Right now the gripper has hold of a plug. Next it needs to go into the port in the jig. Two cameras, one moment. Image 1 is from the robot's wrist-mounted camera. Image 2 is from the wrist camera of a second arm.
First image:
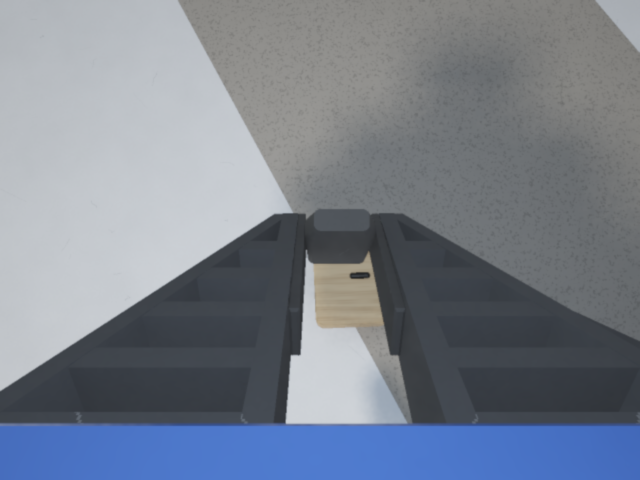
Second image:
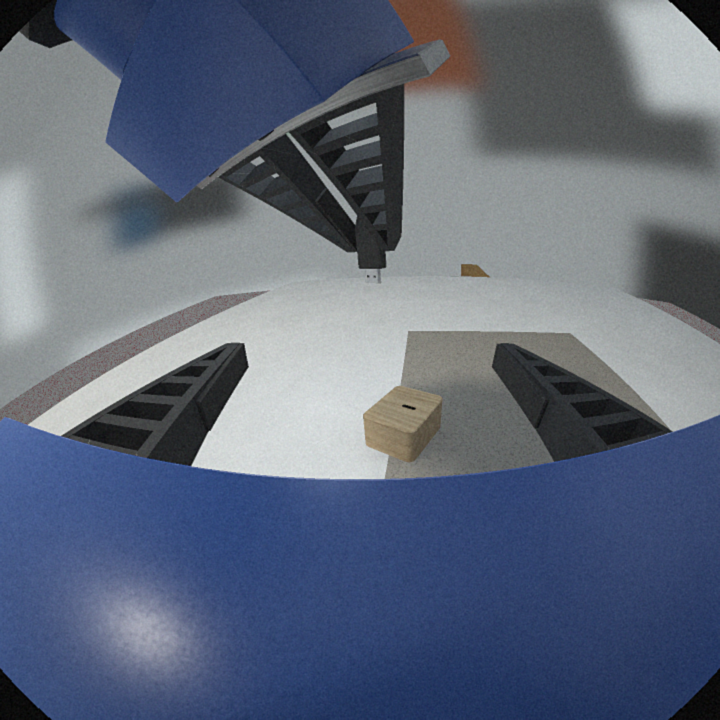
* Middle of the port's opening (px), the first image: (359, 275)
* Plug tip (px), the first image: (335, 259)
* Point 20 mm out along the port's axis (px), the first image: (364, 265)
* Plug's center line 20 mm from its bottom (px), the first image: (338, 238)
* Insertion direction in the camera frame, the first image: [0.00, 0.26, 0.97]
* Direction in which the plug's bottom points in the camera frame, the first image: [0.00, 0.26, 0.97]
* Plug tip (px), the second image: (373, 283)
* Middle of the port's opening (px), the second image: (408, 407)
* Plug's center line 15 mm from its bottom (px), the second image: (371, 250)
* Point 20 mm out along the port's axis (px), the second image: (408, 374)
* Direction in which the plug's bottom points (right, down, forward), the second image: [0.08, 0.91, 0.40]
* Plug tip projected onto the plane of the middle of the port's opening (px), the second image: (381, 407)
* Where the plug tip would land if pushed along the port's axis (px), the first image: (329, 295)
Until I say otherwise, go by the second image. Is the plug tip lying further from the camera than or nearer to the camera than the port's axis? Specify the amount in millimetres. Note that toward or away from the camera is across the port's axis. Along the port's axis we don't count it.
0 mm
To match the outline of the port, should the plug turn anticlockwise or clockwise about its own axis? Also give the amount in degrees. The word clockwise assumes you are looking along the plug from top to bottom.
Anticlockwise, 2°
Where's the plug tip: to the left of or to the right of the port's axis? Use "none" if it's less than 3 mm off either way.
Left
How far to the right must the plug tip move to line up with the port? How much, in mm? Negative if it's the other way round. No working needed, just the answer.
+15
